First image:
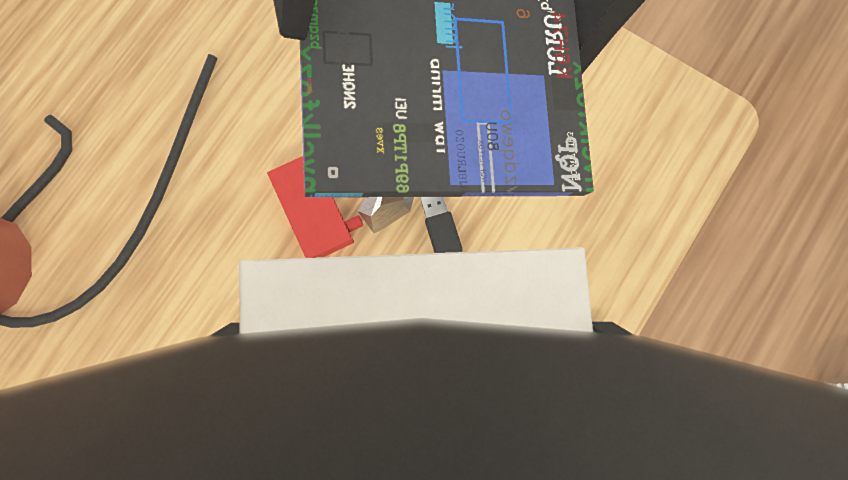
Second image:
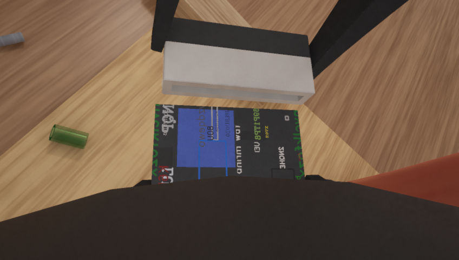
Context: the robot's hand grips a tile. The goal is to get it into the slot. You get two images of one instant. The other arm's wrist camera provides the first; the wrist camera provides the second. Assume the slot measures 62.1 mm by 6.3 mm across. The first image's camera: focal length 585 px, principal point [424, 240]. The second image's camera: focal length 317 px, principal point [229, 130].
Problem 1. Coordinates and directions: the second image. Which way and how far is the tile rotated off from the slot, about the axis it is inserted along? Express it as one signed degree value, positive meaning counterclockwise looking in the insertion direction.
+4°

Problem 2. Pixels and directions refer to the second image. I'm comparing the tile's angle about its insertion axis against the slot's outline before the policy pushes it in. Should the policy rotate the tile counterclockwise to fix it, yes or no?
No.

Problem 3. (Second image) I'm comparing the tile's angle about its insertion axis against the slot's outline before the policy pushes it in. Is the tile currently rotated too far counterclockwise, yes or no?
Yes.

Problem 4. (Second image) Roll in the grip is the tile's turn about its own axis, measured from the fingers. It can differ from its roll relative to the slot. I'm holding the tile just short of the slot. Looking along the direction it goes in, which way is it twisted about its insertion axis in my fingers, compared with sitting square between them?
Clockwise

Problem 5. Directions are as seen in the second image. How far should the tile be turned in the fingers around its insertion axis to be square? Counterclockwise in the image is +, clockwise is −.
11°

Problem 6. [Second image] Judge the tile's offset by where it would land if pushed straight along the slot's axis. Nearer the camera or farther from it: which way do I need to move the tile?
Farther from it.

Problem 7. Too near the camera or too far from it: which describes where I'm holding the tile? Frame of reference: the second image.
Too near the camera.

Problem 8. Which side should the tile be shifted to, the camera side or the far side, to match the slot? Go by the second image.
The far side, 9.8 mm.

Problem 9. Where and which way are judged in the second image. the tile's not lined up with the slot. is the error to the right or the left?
to the left

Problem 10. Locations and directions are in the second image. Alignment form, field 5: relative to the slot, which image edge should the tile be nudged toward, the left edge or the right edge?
Right edge

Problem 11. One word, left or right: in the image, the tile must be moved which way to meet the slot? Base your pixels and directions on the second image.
right
